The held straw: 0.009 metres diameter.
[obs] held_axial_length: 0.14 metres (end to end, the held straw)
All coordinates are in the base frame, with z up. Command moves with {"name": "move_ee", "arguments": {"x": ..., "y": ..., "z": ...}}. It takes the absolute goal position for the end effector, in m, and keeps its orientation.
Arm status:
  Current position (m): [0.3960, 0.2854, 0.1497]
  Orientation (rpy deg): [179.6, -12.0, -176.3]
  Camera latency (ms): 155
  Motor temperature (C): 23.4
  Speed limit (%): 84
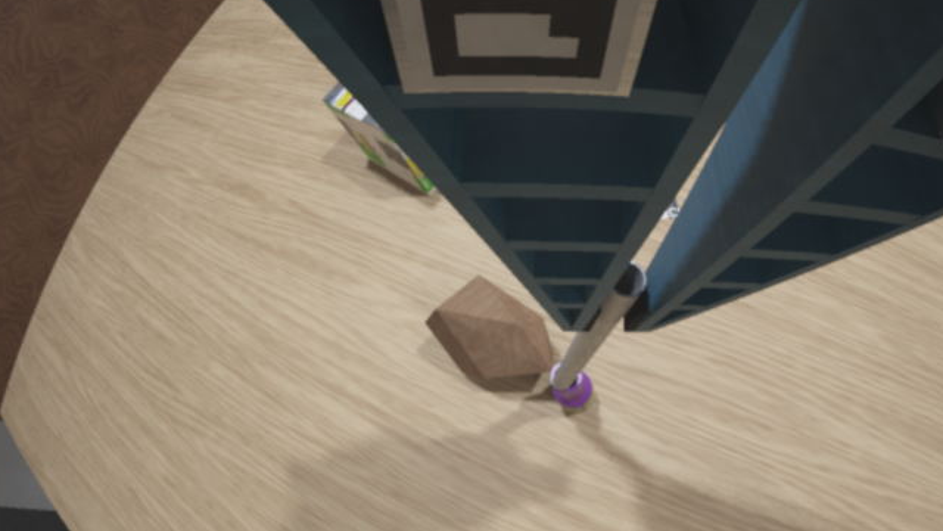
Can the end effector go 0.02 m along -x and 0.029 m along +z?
{"name": "move_ee", "arguments": {"x": 0.3760, "y": 0.2854, "z": 0.1787}}
